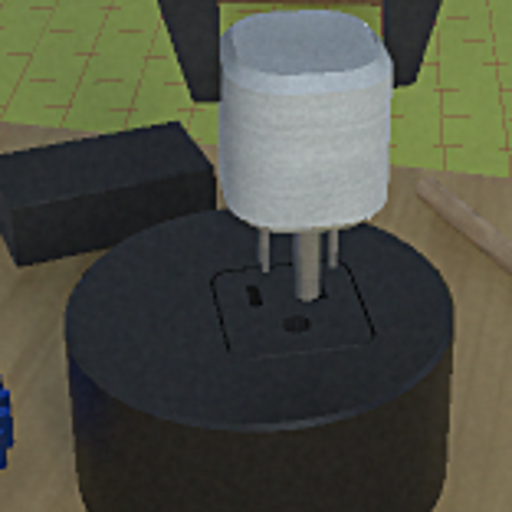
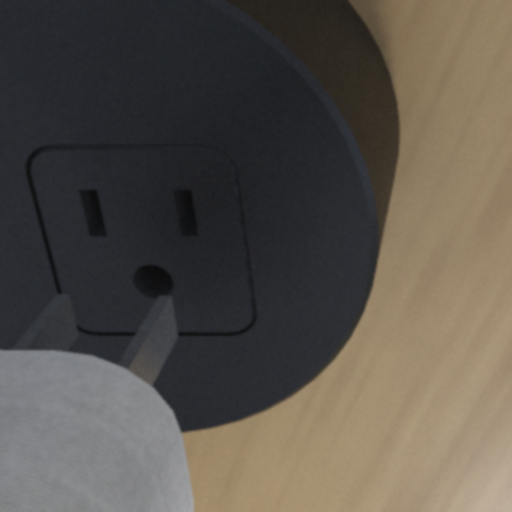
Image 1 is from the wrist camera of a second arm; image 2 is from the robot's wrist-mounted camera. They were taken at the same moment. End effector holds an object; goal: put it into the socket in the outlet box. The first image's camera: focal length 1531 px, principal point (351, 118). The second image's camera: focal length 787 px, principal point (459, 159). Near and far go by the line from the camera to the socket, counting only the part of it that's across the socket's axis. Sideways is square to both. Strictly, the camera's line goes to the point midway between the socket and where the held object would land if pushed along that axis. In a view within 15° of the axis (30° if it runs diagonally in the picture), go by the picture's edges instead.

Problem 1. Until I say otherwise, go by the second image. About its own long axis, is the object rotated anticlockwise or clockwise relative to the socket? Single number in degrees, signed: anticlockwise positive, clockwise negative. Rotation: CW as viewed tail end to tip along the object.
-1
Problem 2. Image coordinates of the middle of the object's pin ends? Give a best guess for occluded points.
(126, 346)
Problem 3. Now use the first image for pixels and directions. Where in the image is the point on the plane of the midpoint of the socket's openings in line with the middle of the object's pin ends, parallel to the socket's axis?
(301, 330)
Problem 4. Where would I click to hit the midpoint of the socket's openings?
(290, 307)
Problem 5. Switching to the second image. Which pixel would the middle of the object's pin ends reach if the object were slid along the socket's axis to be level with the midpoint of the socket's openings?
(159, 294)
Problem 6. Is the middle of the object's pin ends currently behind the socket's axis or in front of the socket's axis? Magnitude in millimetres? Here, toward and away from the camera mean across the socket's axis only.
Behind, 6 mm
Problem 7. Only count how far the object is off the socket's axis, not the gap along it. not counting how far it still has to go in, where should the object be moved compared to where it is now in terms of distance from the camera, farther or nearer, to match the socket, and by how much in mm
nearer, 6 mm
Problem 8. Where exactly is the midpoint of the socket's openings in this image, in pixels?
(146, 246)
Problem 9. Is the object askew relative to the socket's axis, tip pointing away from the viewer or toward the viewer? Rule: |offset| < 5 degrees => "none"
none
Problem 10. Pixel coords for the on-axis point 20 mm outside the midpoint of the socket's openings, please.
(81, 335)
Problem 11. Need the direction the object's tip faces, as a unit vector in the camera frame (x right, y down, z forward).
[0.00, -0.42, 0.91]
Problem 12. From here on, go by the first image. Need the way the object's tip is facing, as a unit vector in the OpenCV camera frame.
[-0.02, 0.89, 0.46]
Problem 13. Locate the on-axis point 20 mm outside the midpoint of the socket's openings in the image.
(290, 218)
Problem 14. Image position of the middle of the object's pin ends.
(301, 277)
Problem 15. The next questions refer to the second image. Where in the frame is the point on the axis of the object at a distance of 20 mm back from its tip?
(53, 465)
